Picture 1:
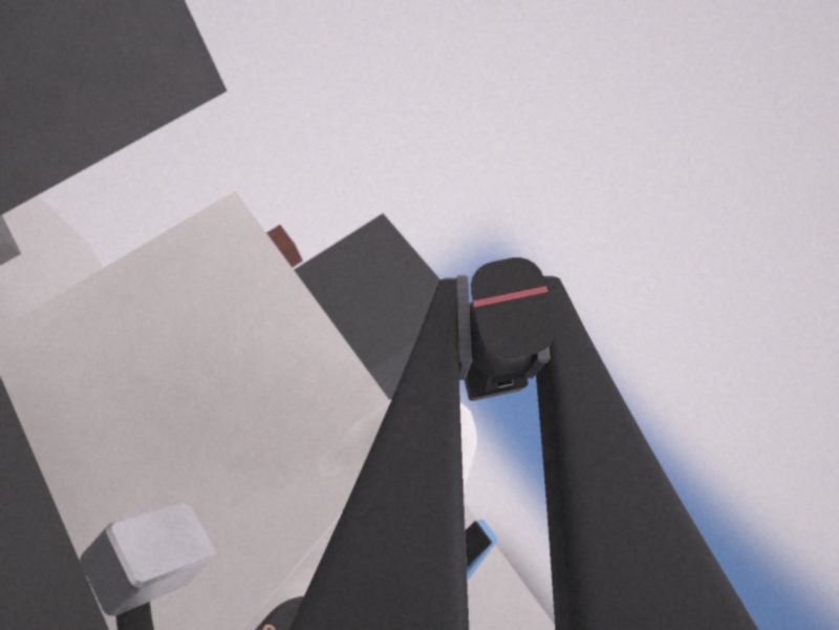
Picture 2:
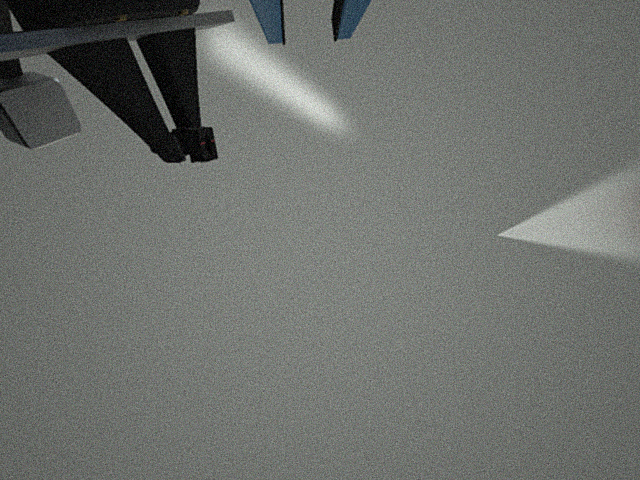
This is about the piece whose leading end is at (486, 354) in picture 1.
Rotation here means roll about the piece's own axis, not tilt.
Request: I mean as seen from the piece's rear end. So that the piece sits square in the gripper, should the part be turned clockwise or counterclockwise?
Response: Clockwise
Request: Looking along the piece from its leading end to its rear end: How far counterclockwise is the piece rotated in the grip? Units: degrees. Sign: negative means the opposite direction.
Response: -11
